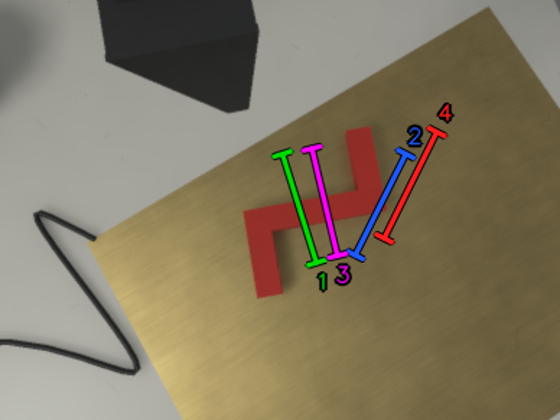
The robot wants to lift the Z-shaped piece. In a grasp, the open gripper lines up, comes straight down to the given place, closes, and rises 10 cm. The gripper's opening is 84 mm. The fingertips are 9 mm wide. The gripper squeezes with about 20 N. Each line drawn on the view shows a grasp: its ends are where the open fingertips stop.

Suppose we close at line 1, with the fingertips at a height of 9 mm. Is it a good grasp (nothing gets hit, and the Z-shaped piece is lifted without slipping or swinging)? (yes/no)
yes
